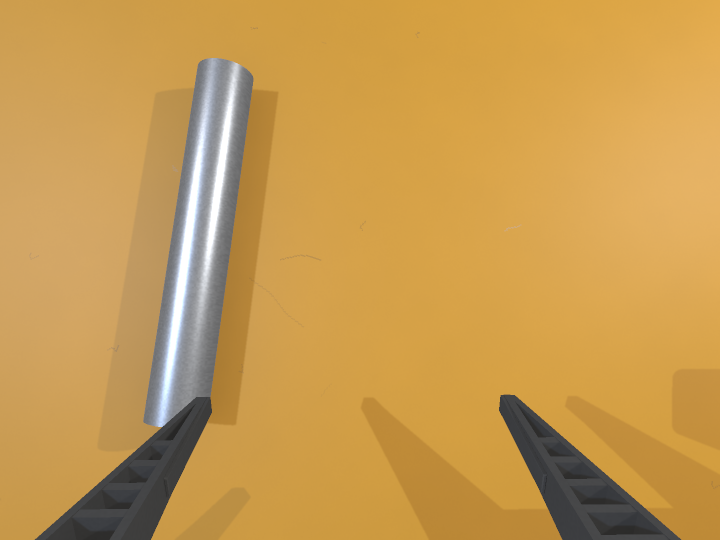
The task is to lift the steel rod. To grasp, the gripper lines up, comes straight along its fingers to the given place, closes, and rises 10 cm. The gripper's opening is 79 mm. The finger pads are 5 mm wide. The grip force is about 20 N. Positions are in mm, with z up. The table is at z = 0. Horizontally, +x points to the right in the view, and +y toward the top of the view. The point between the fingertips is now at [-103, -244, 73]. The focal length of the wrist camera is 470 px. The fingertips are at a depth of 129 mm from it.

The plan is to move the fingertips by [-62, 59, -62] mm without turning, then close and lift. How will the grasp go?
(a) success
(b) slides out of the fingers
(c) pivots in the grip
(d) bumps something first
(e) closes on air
a

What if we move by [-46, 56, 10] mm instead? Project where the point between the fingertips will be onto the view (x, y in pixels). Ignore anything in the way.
[186, 192]

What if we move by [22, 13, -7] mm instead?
[430, 353]

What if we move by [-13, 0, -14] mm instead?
[313, 398]

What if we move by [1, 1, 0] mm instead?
[357, 398]

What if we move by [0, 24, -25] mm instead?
[355, 318]

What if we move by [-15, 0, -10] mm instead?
[304, 398]

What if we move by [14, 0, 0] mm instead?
[407, 403]
